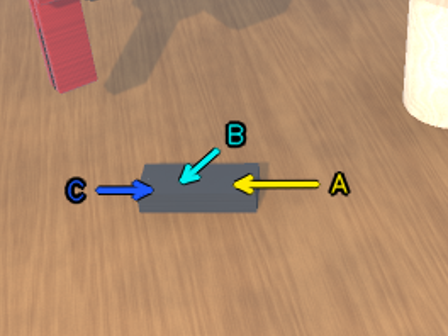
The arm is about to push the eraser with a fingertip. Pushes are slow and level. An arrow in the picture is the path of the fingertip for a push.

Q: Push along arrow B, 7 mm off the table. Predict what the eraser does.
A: It slides, and turns counterclockwise by about 30° (seen from above).
